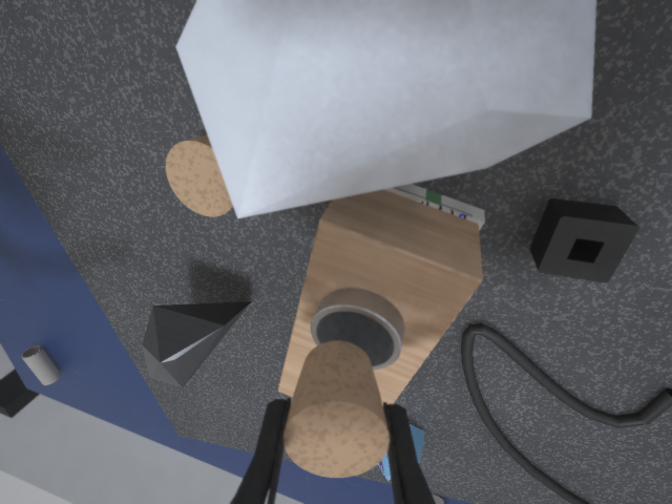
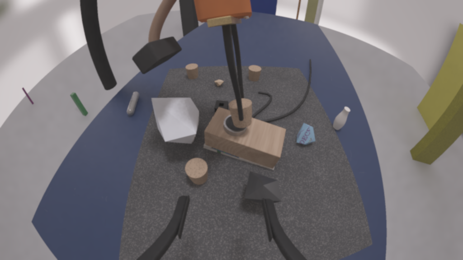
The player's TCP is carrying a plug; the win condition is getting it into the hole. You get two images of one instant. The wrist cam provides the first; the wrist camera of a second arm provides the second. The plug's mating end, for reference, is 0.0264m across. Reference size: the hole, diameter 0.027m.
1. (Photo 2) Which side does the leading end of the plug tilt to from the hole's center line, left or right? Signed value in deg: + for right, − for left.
15

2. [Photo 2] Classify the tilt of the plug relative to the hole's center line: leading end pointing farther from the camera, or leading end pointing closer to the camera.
Closer

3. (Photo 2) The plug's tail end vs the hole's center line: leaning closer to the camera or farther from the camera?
Farther

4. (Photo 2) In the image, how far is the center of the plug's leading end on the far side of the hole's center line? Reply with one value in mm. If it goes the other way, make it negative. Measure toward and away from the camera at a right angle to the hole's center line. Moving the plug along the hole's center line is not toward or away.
-3

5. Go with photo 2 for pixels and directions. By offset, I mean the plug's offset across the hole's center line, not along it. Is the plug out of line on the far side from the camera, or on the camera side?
On the camera side, 3 mm.

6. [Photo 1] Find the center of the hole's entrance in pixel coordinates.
[354, 340]

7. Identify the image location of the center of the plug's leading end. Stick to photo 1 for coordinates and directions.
[337, 368]

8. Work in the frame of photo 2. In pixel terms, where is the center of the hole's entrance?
[235, 122]

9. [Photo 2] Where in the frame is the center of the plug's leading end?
[242, 122]

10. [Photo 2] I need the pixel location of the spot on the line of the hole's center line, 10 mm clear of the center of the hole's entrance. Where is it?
[236, 117]

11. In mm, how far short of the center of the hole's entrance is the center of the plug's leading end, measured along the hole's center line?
6 mm

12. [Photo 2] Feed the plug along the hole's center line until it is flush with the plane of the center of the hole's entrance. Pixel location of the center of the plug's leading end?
[241, 126]

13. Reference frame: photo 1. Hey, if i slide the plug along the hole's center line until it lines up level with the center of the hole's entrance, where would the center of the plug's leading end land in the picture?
[342, 353]

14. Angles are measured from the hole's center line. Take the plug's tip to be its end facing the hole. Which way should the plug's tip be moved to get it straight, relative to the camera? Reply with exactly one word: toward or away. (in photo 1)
toward

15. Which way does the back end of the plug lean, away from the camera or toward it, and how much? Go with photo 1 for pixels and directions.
Toward the camera, 17 degrees.

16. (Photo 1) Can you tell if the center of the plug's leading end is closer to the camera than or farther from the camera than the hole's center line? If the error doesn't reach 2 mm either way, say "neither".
Farther

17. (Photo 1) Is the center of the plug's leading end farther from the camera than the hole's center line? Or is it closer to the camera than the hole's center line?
Farther
